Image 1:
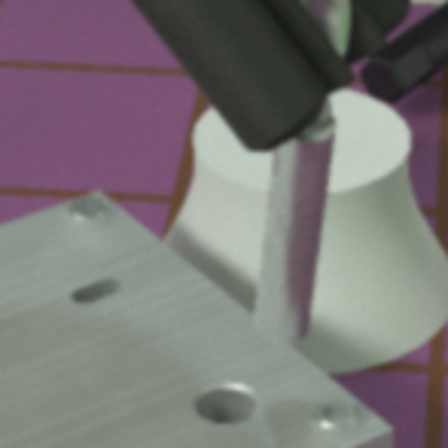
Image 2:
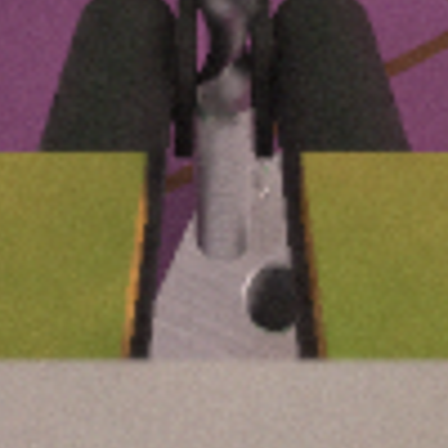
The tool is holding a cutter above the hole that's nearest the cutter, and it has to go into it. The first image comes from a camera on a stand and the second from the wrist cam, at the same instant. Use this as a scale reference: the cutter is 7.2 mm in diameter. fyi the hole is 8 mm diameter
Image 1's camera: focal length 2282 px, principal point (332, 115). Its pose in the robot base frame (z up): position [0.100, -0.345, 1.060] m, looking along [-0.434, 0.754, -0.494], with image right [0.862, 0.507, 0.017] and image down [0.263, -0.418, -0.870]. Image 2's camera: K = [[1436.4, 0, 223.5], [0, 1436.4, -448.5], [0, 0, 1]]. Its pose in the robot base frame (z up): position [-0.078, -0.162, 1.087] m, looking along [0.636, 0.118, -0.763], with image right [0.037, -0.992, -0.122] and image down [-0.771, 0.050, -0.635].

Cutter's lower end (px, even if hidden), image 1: (281, 328)
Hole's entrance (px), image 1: (226, 403)
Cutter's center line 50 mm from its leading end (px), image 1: (318, 27)
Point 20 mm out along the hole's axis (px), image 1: (225, 276)
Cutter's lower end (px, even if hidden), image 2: (223, 236)
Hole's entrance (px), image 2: (274, 297)
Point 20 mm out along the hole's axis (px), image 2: (259, 258)
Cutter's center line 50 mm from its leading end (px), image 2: (223, 29)
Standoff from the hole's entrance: 10 mm
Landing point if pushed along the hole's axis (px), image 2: (232, 257)
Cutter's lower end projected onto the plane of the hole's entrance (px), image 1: (280, 392)
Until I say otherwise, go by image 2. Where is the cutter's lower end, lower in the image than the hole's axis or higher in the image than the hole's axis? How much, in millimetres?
Higher, 5 mm
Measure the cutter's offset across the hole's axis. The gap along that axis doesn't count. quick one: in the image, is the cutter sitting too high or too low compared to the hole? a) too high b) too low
a
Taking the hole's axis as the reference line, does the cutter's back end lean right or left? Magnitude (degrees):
Right, 6.9 degrees
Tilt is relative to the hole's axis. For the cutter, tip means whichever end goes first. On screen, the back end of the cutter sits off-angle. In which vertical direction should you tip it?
Down
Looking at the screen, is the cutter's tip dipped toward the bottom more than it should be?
Yes
